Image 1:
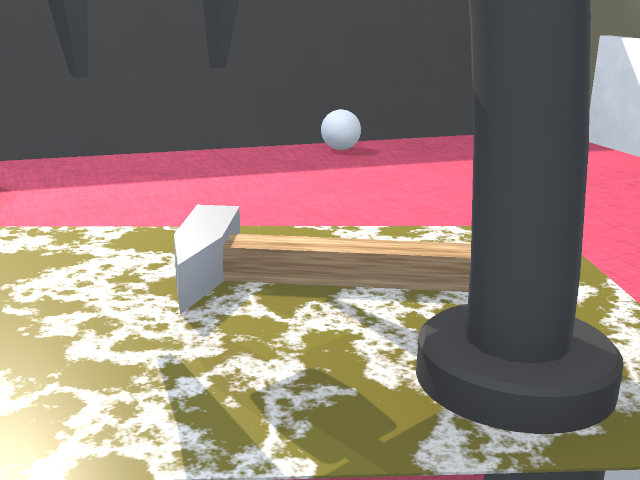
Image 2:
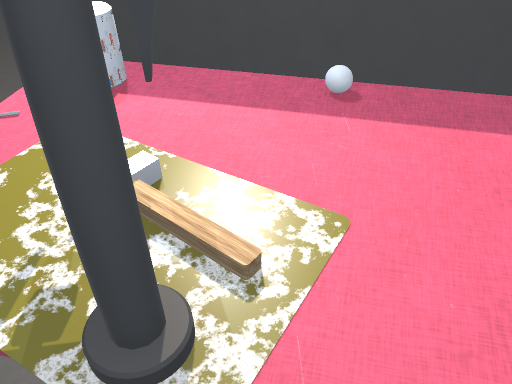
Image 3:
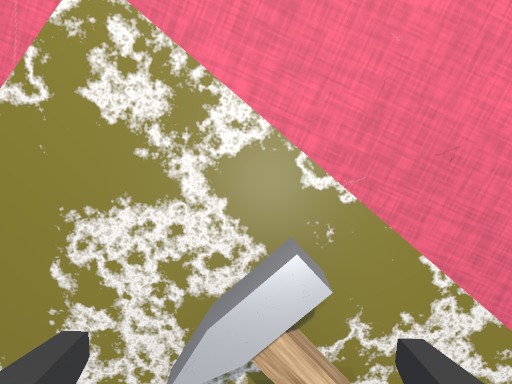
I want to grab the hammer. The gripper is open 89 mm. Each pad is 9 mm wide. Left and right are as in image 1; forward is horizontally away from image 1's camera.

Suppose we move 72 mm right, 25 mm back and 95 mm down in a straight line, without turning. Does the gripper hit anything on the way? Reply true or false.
true
